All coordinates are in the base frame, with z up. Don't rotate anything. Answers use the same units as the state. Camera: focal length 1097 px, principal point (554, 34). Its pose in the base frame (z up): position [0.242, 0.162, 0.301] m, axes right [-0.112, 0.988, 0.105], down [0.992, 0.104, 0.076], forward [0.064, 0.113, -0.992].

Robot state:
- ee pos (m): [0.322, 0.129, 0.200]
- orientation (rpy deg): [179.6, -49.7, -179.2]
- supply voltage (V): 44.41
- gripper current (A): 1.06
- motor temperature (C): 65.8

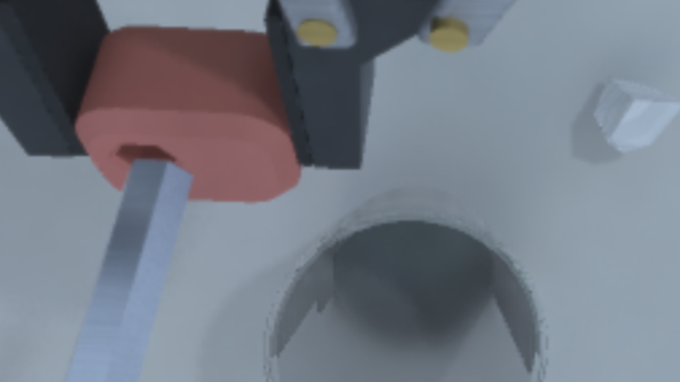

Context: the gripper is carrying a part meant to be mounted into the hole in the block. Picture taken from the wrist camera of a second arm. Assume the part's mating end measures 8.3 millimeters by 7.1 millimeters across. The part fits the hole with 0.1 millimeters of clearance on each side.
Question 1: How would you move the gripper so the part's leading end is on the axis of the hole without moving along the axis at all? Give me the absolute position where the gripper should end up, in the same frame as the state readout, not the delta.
[0.331, 0.123, 0.190]
